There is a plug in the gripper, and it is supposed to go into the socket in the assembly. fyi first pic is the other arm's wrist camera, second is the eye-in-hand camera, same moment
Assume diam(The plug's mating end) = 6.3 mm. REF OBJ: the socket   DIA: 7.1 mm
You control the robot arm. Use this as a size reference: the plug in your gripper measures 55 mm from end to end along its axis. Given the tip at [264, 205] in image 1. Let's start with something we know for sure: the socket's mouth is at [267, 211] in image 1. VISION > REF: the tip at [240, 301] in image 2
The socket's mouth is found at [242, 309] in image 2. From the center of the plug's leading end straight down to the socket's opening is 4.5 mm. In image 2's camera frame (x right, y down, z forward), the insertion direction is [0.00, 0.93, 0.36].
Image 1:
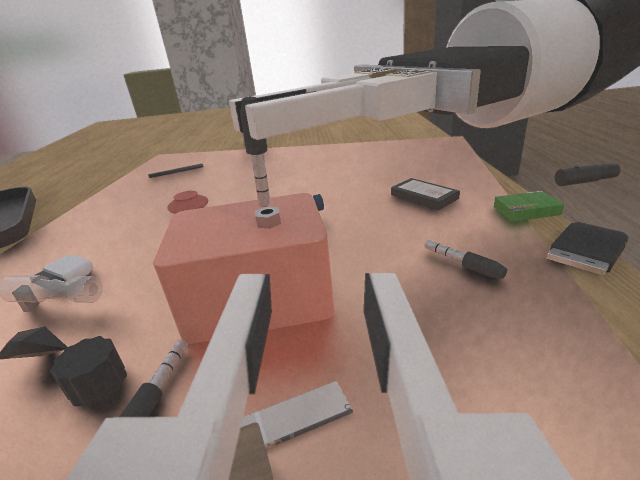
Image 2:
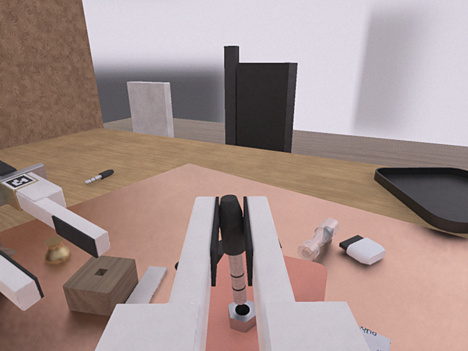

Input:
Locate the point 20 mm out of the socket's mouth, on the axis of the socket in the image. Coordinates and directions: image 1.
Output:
[260, 176]
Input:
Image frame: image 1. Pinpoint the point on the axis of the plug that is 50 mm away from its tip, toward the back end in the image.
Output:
[250, 108]
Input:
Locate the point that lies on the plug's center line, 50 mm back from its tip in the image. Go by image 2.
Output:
[229, 207]
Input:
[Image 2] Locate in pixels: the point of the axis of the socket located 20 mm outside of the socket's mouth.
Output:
[242, 276]
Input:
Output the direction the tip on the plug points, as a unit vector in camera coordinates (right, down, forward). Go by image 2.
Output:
[0.10, 0.93, 0.36]
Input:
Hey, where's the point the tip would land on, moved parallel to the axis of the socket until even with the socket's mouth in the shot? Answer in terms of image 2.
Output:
[240, 308]
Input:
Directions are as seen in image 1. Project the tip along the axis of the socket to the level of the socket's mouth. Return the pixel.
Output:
[266, 212]
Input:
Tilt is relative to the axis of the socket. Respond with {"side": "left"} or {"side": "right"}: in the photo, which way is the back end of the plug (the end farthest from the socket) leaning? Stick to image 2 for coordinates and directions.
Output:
{"side": "left"}
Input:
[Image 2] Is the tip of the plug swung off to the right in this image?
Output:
Yes.
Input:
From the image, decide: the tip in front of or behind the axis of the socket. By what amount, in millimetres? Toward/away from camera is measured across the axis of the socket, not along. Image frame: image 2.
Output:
behind, 1 mm
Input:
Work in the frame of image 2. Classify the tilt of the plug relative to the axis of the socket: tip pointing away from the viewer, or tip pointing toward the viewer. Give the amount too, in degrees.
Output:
0°
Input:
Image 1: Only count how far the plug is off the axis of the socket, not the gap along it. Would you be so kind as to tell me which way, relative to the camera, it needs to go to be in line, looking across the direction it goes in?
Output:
Away from the camera
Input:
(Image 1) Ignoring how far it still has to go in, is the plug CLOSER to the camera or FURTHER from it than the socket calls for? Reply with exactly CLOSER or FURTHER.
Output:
CLOSER
